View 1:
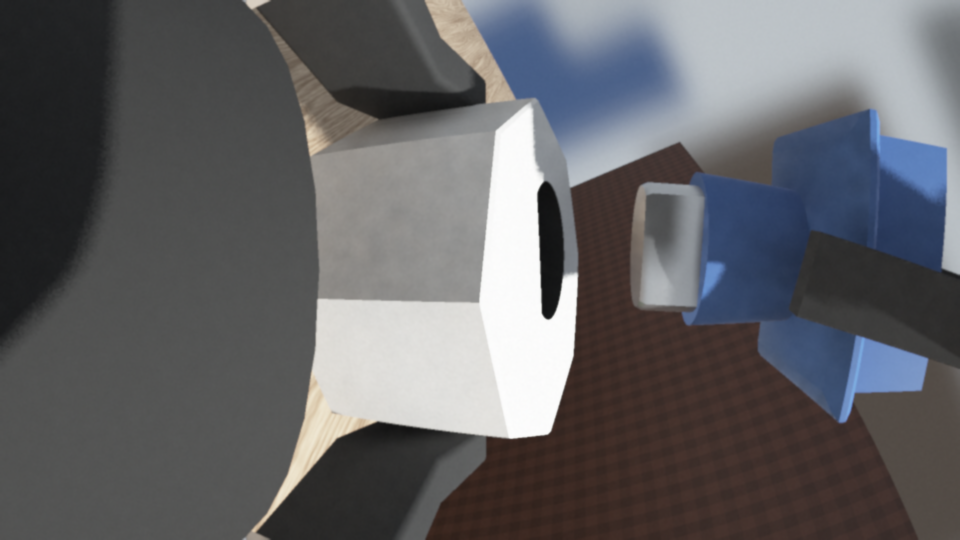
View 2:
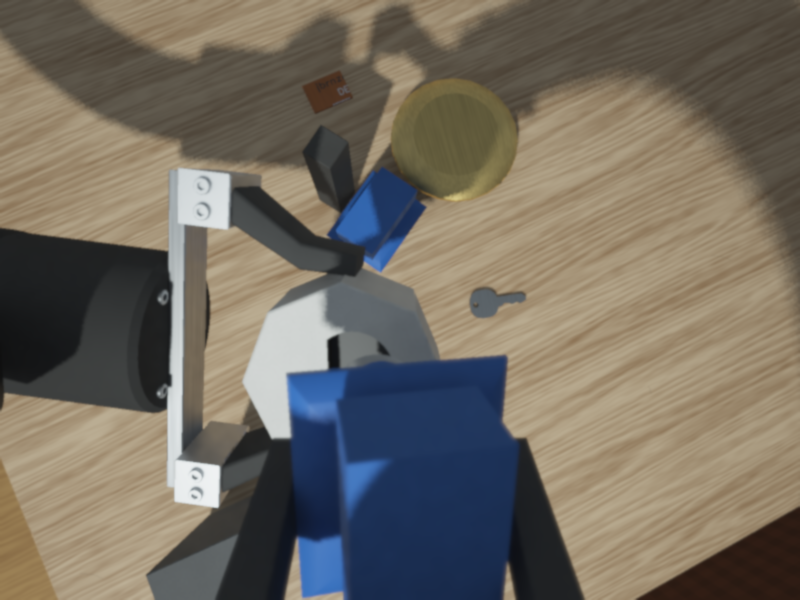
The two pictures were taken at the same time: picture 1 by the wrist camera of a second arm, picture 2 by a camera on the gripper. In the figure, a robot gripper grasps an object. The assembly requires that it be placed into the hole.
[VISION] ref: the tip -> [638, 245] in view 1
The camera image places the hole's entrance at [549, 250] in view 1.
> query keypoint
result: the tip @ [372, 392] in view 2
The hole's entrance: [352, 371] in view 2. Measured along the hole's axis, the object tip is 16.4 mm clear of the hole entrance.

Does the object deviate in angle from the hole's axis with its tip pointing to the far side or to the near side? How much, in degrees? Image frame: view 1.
near side, 11.9 degrees
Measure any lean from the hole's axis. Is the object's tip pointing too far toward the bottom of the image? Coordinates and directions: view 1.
No
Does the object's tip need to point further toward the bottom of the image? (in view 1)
Yes
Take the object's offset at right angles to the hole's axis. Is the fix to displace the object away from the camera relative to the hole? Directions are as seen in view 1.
No
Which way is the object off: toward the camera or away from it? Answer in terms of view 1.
Away from the camera, 7 mm.
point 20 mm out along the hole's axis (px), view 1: [655, 249]
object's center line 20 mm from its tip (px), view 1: [733, 251]
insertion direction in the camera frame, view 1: [-0.93, 0.01, 0.37]
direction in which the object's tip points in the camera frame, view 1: [-0.99, -0.05, 0.16]
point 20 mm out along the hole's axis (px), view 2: [345, 398]
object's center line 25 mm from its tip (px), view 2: [388, 443]
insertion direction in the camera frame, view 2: [0.00, -0.24, 0.97]
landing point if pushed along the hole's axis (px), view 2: [375, 371]
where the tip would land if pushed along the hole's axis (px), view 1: [558, 247]
